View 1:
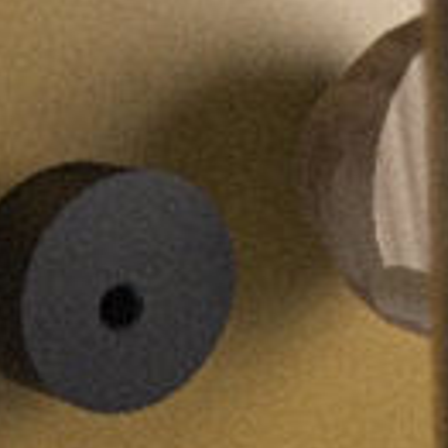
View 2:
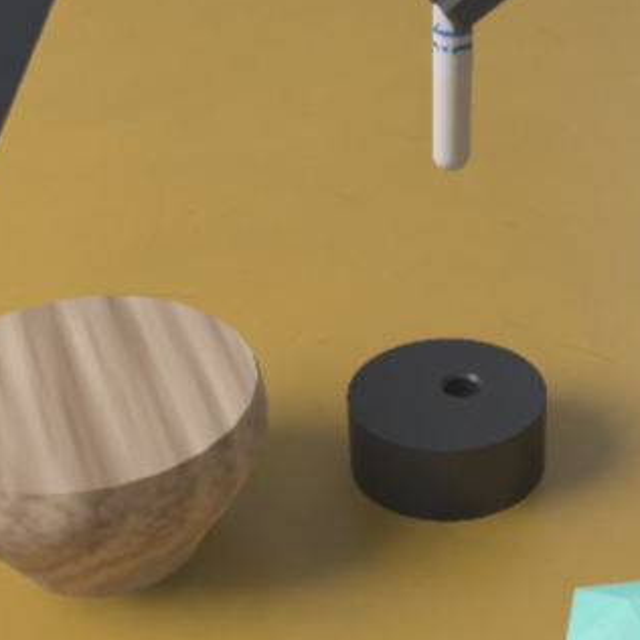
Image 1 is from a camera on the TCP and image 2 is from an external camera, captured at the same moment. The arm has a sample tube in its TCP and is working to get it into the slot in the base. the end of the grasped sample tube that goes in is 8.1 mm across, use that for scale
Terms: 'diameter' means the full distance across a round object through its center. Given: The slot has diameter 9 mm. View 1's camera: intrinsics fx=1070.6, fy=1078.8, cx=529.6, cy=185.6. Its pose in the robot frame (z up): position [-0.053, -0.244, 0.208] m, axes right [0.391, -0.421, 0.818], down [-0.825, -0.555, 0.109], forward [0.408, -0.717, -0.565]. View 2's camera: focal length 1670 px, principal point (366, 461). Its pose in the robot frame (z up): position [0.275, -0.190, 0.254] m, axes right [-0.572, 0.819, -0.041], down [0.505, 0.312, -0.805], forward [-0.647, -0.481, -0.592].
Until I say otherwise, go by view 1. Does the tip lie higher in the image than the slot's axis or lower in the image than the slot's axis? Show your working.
Tip at (379, 284), slot at (121, 308)
Gap along the axis ≈ 66.8 mm
Pushed straight in, it lands at (135, 231)
Its miss has a component of 78.3 px toward the top of the picture
Scale that way ≈ 5.07 px/mm
Offset = 78.3 / 5.07 = 15.4 mm
Answer: higher
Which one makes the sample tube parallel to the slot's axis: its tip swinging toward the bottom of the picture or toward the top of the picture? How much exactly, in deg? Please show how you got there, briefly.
Tip at (379, 284)
10 mm back along its center line: (424, 296)
If it were straight, that would be at (425, 294)
The difference has a component of 2.7 px toward the bottom of the picture
At about 6.28 px/mm, that's 2.7 / 6.28 = 0.4 mm
Its tail end leans asin(0.4 / 10) = 2° that way, so its tip points toward the top of the picture
Answer: 2° down
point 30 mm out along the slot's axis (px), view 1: (218, 336)
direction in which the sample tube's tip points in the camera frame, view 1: [-0.80, -0.15, 0.58]
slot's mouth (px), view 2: (461, 385)
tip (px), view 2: (451, 169)
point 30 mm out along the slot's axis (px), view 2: (460, 280)
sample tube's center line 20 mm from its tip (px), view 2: (452, 81)
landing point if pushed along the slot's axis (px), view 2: (454, 420)
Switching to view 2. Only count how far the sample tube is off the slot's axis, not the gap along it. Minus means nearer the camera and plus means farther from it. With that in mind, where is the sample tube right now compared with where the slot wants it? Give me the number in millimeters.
-15.5 mm
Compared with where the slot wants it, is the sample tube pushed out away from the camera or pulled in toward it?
Pulled in
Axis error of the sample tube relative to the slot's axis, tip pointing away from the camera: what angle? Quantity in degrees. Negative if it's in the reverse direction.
-2
